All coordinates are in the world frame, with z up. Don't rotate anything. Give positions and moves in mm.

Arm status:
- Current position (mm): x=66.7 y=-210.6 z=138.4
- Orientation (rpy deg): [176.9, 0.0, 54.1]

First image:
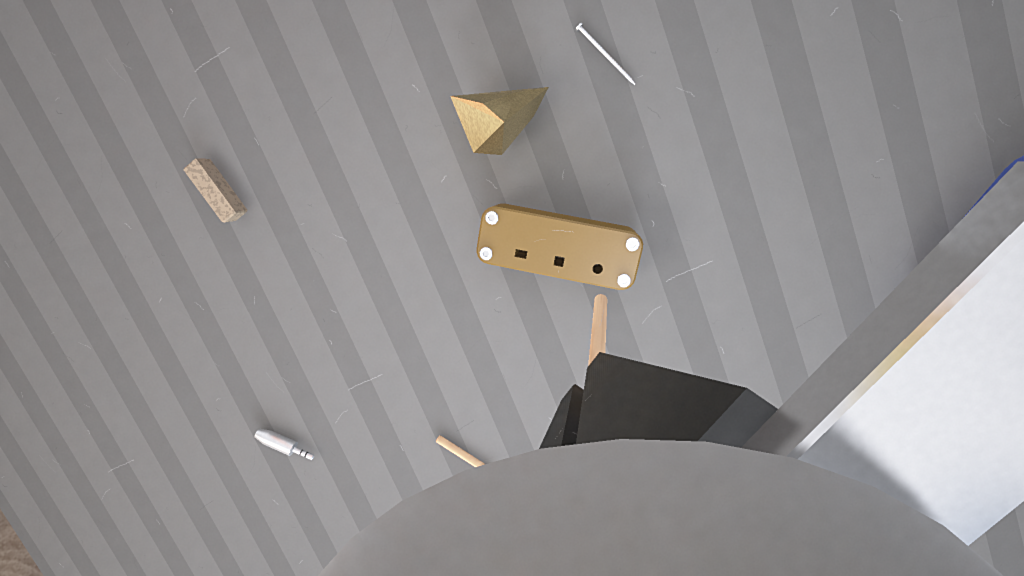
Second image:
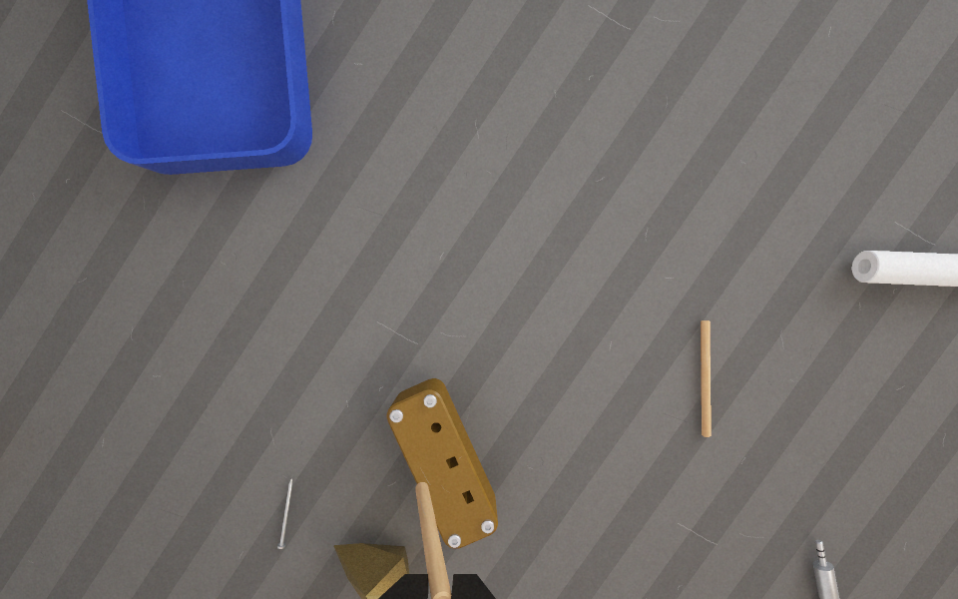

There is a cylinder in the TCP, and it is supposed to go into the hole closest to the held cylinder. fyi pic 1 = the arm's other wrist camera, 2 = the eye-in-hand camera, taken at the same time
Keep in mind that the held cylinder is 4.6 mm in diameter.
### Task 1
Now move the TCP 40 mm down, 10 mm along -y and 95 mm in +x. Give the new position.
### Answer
x=161.7 y=-220.6 z=98.4
